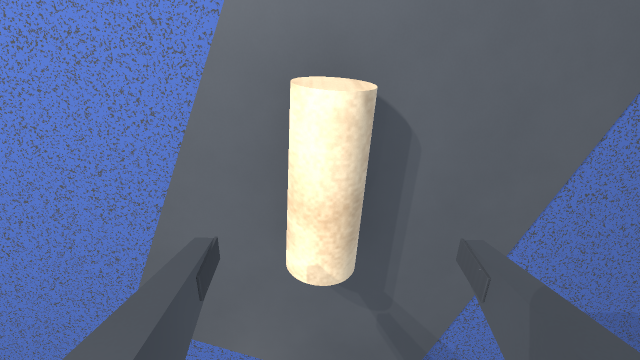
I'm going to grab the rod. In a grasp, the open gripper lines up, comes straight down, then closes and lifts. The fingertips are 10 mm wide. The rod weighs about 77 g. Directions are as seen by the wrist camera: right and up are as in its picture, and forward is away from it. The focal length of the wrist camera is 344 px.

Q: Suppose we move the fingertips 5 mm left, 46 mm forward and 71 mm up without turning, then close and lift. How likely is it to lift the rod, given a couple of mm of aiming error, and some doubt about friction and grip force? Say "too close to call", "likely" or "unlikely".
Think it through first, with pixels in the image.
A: Open fingertips: (236, 84) and (410, 87)
Their height above the table: 10 mm
Way in: clear.
The fingers overlap it by 30 mm from their tips.
Width at the pads: 39 mm
Once gripped, the pads press on it head-on.
Weight: about 77 g
Center of mass: (326, 183), 49 mm horizontally from the middle of where it's gripped
The pads can hold that.
Answer: likely
